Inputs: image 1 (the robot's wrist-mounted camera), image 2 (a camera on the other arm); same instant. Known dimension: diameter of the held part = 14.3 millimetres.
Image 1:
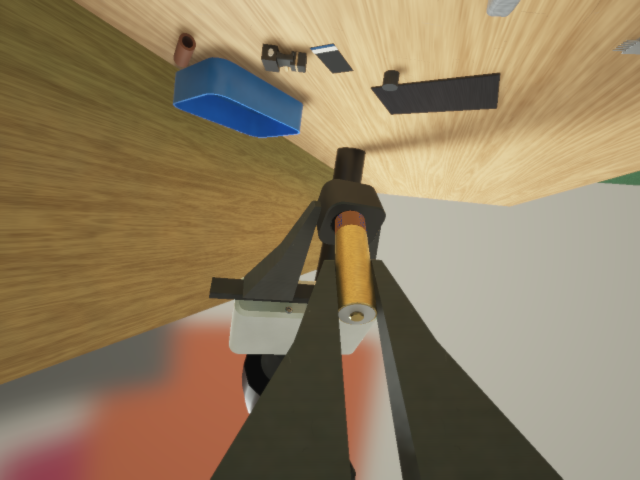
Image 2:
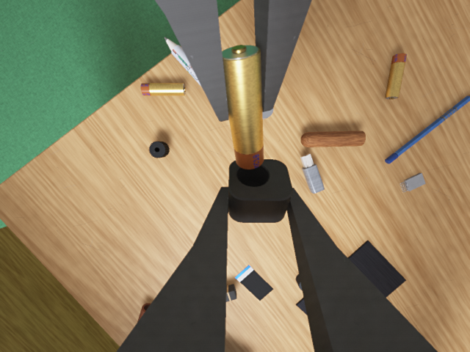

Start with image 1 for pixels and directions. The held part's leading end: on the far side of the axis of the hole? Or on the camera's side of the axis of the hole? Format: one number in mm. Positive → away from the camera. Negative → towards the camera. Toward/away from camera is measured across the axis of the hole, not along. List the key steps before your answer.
Image 1: tip at (349, 222), hole at (347, 223)
Image 2: tip at (249, 159), hole at (252, 174)
Let g be the gap along the axis, d the offset away from image 1's camera, and s the offset to the right in image 1
s ≈ 1.4 mm
In image 1 it looks -0.5 mm out along the axis: 0.69 g + 0.73 d - 0.01 s = -0.5
In image 2 it looks 7.1 mm out along the axis: 0.7 g - 0.54 d + 0.46 s = 7.1
Solving: g = 5.0 mm, d = -5.4 mm
Answer: -5.4

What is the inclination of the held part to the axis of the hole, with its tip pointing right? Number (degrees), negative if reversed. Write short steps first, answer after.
Tip at (349, 222)
50 mm back along its center line: (356, 314)
If it were straight, that would be at (377, 315)
The difference has a component of 19.6 px left
At about 2.87 px/mm, that's 19.6 / 2.87 = 6.8 mm
Its tail end leans asin(6.8 / 50) = 8° that way, so its tip points right
Answer: 8

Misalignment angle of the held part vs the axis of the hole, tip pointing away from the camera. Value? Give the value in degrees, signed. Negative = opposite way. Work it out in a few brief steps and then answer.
If it were straight, the held part would be seen about 43° from end-on
It's seen about 40° from end-on
Its tail end leans 43 - 40 = 3° towards the camera, so its tip points away from the camera
Answer: 3

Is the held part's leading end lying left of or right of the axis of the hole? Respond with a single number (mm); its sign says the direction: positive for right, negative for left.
1.4

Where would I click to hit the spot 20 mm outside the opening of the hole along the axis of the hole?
(355, 253)

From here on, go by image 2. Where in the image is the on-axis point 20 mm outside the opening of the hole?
(256, 142)

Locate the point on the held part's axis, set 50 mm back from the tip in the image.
(239, 51)

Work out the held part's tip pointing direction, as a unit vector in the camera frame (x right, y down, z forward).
[0.12, 0.67, 0.73]

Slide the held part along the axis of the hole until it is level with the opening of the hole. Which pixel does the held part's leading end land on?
(249, 166)

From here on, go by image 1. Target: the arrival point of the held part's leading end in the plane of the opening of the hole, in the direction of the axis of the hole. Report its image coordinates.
(347, 215)

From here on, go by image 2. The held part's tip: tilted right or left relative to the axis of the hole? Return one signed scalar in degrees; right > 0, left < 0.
8

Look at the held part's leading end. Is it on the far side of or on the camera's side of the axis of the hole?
far side

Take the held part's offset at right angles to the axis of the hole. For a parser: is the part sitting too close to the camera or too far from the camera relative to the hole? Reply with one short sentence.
It is too far from the camera.
